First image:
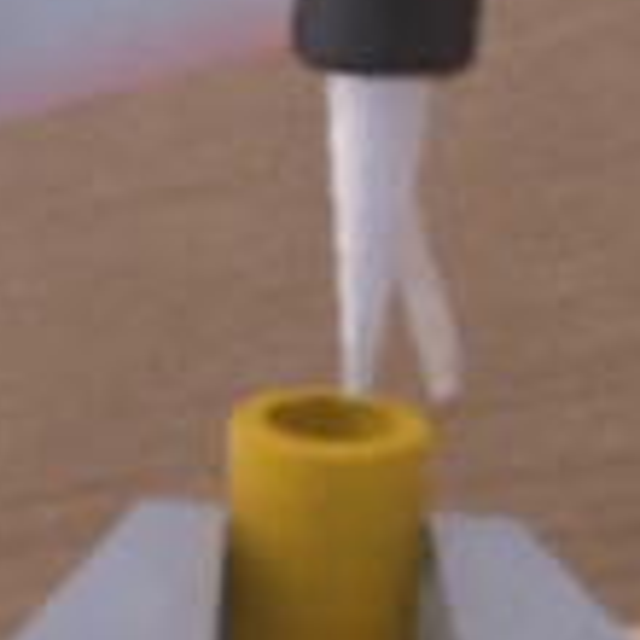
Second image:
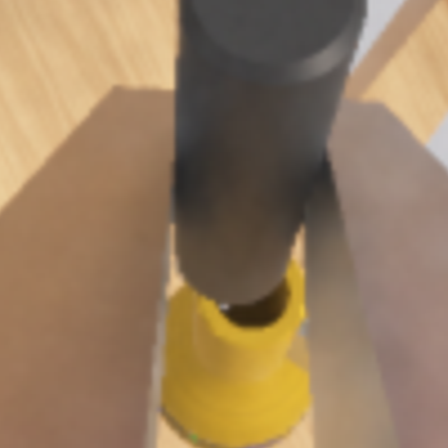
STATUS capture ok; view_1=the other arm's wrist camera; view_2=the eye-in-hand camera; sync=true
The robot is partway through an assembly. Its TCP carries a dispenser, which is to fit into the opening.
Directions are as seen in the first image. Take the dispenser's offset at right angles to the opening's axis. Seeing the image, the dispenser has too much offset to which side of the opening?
The right

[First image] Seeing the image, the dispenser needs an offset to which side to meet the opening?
The left

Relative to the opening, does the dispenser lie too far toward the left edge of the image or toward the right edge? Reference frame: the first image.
It lies too far toward the right edge.

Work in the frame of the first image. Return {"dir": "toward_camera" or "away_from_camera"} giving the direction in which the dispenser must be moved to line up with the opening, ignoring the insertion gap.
{"dir": "toward_camera"}

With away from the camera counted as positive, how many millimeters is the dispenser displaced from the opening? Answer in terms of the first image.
3 mm

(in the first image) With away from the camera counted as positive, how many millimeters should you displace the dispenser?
-3 mm
